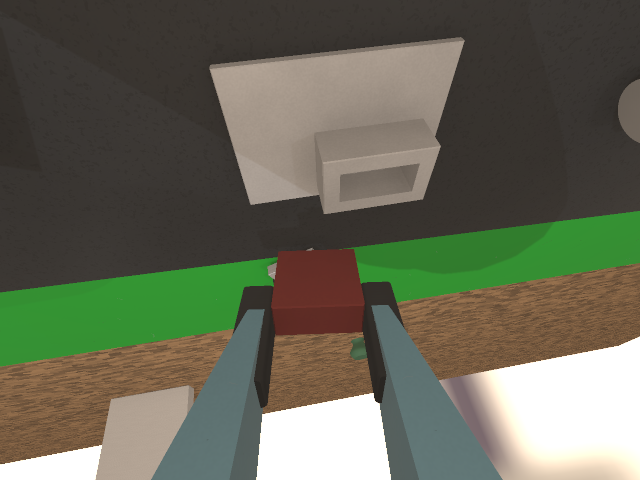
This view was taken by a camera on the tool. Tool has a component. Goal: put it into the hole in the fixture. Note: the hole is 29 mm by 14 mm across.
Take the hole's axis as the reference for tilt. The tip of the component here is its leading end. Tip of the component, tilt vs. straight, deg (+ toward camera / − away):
-20°
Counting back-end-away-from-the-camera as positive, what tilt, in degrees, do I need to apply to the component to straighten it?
20 degrees
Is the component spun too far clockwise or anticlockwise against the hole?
clockwise
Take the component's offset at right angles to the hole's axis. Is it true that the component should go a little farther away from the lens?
No
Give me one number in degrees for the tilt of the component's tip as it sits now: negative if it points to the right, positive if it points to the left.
-3°
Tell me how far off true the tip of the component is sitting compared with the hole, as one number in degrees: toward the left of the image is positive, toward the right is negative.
-3°
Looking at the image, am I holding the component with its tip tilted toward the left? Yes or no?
No
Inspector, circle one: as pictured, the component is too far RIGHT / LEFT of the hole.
Left
